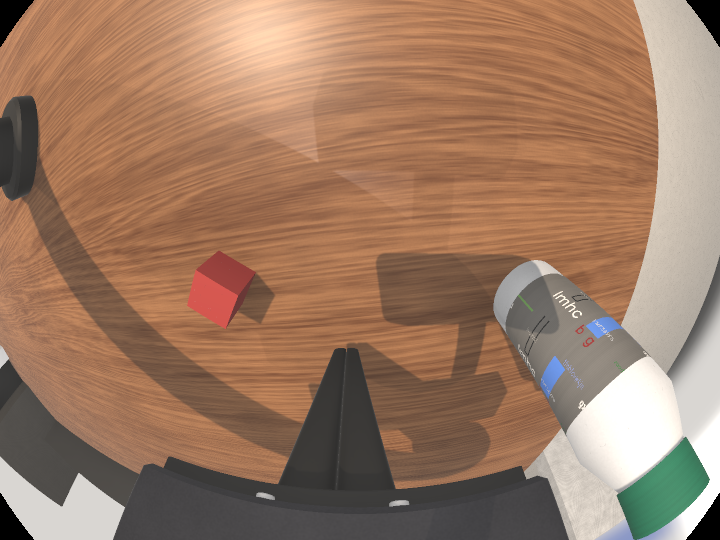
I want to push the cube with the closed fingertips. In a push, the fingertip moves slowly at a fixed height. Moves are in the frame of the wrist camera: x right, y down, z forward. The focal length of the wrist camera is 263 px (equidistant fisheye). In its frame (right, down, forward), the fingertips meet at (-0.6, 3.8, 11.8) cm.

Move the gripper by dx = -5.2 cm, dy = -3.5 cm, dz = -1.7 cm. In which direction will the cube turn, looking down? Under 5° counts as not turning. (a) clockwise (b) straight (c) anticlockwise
c

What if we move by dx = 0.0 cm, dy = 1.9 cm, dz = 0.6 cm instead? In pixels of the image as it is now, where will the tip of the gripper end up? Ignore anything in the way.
(347, 383)

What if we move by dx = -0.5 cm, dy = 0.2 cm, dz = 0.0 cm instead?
(336, 354)
